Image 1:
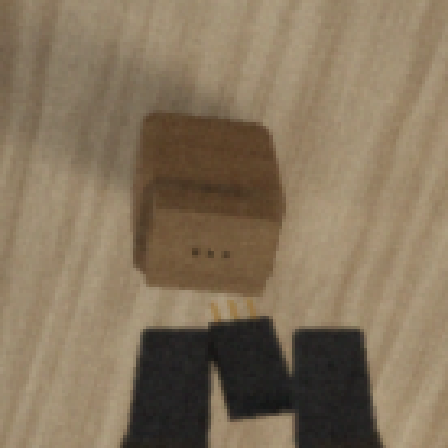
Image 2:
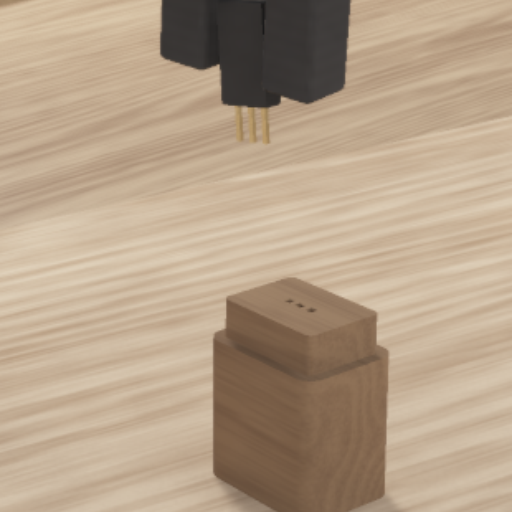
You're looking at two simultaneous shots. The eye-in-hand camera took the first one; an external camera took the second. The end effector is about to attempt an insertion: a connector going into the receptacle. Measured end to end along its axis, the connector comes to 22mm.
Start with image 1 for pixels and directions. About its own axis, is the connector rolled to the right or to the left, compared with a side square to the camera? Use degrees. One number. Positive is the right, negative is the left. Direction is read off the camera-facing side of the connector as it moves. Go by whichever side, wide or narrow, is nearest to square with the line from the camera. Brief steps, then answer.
Across its tip, its midline runs from (210, 304) to (251, 299)
Square to the camera, that would run from (210, 308) to (250, 295)
So it's rolled about 14° to the right
Answer: 14
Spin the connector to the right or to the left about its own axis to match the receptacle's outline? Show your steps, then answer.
Across its tip, its midline runs from (210, 304) to (251, 299)
Matched to the receptacle, that would run from (210, 301) to (250, 302)
So it's rolled about 10° to the left
Answer: Right
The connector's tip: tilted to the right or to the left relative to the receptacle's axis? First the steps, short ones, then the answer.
Tip at (230, 301)
20 mm back along its center line: (260, 396)
If it were straight, that would be at (241, 391)
The difference has a component of 18.2 px to the right
At about 7.92 px/mm, that's 18.2 / 7.92 = 2.3 mm
Its rear end leans asin(2.3 / 20) = 7° that way, so its tip points to the left
Answer: Left
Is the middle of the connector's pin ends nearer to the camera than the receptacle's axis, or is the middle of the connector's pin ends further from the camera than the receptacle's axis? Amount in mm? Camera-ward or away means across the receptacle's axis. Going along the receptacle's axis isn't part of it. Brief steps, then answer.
Image 1: tip at (230, 301), receptacle at (211, 253)
Image 2: tip at (253, 142), receptacle at (300, 305)
Let g be the gap along the axis, d the offset away from image 1's camera, and s the offset to the right in image 1
s ≈ 2.1 mm
In image 1 it looks 7.0 mm out along the axis: 0.54 g + 0.84 d - 0.01 s = 7.0
In image 2 it looks 24.8 mm out along the axis: 0.92 g + 0.33 d + 0.2 s = 24.8
Solving: g = 30.5 mm, d = -11.3 mm
Answer: Nearer, 11.3 mm
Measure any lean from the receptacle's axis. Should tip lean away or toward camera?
away
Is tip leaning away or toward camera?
toward
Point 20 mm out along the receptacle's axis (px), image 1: (218, 323)
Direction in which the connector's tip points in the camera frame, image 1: [-0.20, -0.56, 0.81]
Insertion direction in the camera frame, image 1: [-0.08, -0.51, 0.85]
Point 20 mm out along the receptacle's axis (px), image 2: (302, 189)
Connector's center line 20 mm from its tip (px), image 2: (246, 14)
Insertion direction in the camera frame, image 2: [0.05, 0.96, 0.29]
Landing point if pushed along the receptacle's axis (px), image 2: (251, 323)
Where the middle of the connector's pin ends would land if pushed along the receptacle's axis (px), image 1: (217, 195)
